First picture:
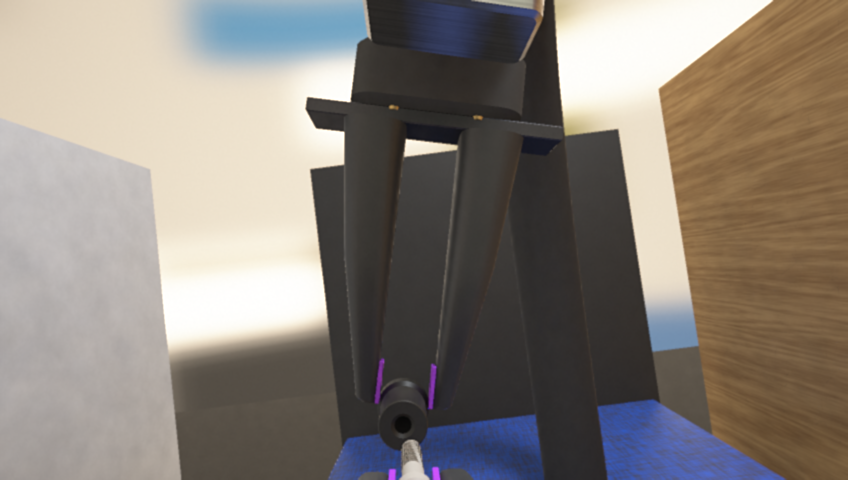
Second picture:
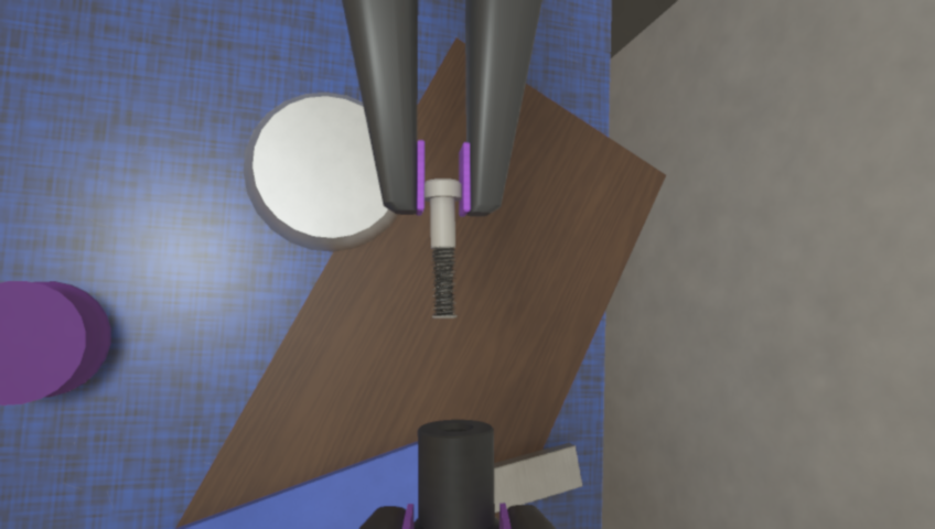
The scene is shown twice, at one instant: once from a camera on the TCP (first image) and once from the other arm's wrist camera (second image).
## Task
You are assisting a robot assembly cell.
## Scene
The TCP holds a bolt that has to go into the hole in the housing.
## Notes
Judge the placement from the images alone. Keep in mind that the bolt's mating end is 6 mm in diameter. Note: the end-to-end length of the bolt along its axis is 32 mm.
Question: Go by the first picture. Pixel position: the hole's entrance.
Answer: (403, 425)
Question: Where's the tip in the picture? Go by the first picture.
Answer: (411, 449)
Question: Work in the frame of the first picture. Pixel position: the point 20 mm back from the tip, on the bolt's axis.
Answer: (413, 477)
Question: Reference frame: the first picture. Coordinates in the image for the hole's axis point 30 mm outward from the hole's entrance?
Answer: (402, 460)
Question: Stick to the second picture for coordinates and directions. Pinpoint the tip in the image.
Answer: (444, 317)
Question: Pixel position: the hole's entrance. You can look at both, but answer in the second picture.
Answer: (455, 427)
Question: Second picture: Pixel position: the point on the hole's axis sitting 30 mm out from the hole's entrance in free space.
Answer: (454, 298)
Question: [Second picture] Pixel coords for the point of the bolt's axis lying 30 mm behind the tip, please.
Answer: (442, 191)
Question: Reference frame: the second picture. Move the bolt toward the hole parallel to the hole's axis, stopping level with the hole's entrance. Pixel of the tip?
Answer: (445, 429)
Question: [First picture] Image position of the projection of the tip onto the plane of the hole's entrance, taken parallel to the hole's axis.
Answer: (410, 421)
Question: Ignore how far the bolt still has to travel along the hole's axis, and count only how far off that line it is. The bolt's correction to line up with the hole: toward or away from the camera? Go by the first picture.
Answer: Away
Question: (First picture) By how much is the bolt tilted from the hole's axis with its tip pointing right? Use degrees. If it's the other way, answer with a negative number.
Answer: -1
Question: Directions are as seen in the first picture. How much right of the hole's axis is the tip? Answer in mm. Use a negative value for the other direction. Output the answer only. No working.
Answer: 3
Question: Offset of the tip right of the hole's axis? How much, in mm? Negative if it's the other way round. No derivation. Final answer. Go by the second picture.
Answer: -2
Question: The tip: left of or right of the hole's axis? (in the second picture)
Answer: left
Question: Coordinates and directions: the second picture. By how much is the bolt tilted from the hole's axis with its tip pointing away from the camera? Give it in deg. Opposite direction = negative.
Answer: 1
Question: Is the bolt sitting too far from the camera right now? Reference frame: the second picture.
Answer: No
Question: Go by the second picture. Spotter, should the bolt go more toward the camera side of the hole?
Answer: No
